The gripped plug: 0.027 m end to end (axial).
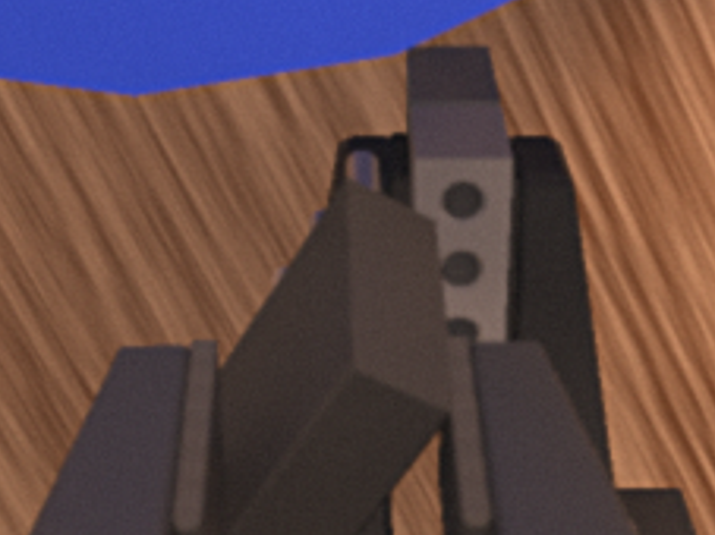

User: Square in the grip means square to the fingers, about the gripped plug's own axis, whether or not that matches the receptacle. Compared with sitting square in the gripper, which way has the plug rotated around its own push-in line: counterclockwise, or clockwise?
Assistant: It has rotated clockwise, by 30.2 degrees.
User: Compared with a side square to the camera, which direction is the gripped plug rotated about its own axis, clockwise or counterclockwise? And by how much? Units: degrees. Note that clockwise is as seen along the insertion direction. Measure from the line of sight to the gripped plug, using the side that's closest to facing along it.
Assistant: 29.9° clockwise
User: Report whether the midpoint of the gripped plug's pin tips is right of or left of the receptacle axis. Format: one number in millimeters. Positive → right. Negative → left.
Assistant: -9.0
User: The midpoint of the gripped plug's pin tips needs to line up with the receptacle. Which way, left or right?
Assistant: Right
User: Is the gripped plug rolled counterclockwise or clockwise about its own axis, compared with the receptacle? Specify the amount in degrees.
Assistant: 30.2° clockwise
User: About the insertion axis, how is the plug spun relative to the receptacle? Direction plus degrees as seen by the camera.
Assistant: CW 30.2°
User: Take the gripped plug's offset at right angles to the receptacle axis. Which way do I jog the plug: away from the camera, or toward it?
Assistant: away
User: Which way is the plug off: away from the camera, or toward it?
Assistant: toward
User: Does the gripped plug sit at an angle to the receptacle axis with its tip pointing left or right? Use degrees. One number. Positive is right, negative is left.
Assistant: -0.9
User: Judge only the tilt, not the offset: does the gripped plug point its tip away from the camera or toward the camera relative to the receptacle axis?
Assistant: Toward
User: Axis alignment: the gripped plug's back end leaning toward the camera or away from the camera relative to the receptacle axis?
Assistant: Away
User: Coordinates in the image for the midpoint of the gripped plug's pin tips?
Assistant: (323, 222)
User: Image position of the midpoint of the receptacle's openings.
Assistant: (460, 271)
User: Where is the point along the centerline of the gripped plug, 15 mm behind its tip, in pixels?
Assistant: (324, 356)
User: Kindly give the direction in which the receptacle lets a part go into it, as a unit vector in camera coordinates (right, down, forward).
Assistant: [0.00, -0.45, 0.89]
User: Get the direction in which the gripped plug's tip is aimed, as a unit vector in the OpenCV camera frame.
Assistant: [-0.02, -0.54, 0.84]
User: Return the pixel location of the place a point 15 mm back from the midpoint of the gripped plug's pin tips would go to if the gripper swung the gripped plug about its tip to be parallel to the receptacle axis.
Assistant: (318, 332)
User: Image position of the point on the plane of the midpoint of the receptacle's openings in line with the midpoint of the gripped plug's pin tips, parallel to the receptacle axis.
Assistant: (323, 212)
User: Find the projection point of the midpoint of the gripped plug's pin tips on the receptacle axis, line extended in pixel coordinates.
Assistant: (462, 282)
